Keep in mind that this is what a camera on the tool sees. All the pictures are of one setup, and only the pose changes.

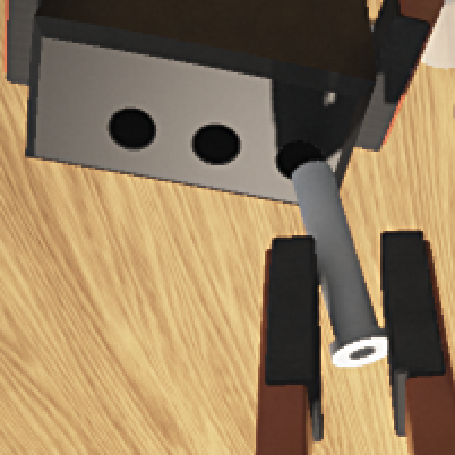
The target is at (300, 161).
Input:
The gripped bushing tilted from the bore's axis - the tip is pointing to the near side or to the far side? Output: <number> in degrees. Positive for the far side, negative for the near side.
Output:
-18.8

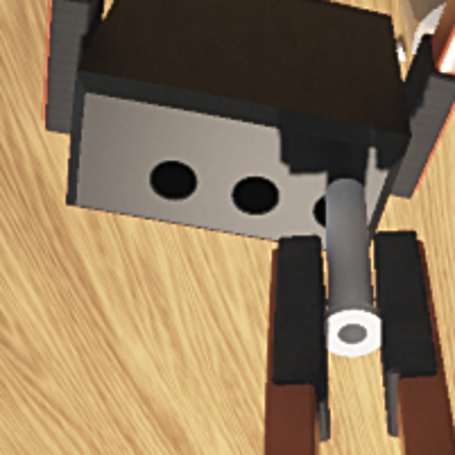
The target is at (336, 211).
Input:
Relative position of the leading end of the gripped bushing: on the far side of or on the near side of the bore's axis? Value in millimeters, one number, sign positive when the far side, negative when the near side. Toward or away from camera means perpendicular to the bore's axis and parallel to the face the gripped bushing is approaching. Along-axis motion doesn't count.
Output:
-3.9
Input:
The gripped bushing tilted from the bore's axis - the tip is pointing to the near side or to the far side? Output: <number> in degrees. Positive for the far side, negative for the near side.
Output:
0.0

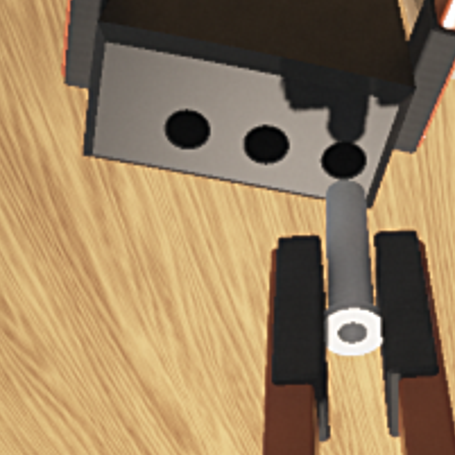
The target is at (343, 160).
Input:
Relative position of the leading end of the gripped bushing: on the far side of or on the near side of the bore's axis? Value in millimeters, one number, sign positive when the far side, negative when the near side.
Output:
0.0
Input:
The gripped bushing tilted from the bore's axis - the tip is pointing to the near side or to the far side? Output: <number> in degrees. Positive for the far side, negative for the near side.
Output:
0.0

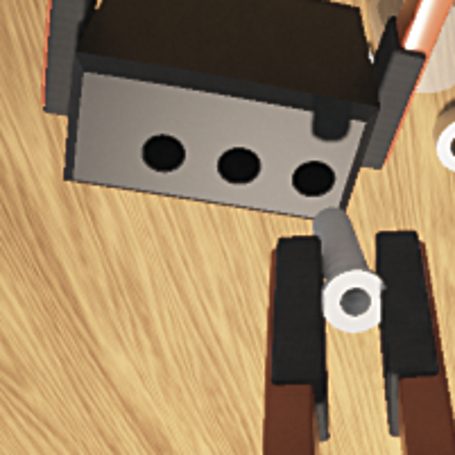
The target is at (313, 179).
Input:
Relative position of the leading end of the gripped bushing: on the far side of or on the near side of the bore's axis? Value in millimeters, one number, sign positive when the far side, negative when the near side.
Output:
-0.4
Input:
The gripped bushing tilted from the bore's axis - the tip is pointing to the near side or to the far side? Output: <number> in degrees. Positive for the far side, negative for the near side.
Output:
18.1

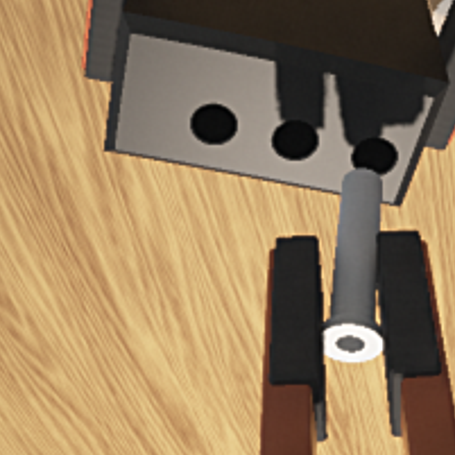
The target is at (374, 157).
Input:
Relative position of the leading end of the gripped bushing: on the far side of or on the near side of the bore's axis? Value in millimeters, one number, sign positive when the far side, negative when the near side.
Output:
-0.4
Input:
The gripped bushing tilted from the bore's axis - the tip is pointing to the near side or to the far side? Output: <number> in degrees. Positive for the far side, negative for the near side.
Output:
-8.7

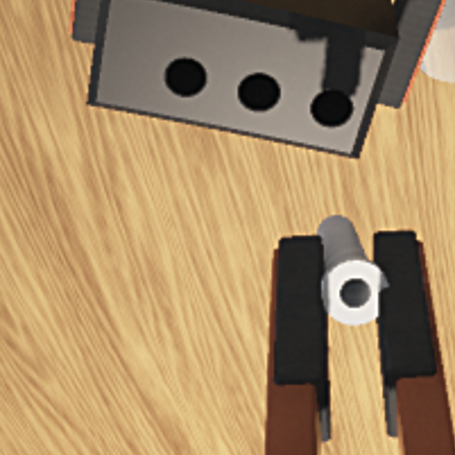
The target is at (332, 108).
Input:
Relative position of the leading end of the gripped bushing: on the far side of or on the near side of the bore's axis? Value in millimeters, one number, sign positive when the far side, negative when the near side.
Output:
11.8
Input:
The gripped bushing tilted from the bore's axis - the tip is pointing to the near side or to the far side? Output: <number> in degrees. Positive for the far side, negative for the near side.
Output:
21.0

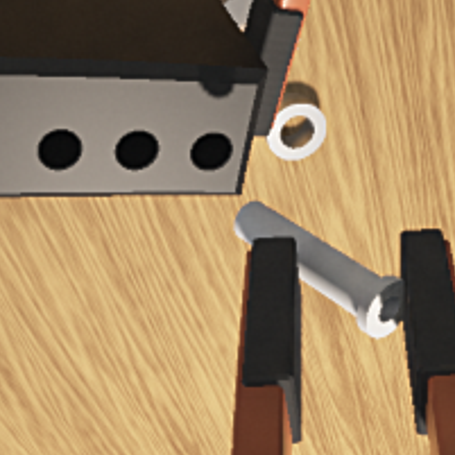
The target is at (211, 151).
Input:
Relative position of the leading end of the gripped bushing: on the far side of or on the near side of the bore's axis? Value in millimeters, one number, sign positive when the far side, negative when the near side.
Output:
1.0

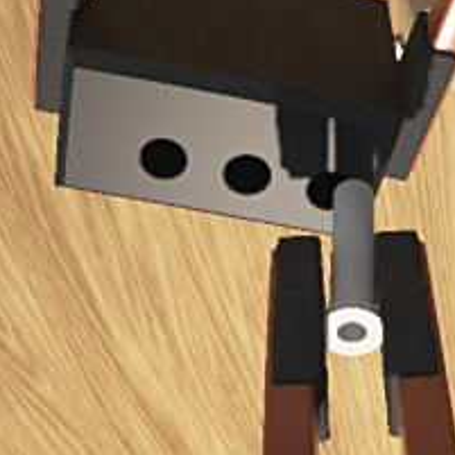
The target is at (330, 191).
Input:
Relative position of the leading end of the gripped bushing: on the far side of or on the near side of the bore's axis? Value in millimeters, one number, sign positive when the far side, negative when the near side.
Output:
1.0
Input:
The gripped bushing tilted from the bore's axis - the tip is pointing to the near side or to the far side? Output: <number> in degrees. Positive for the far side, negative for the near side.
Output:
0.2
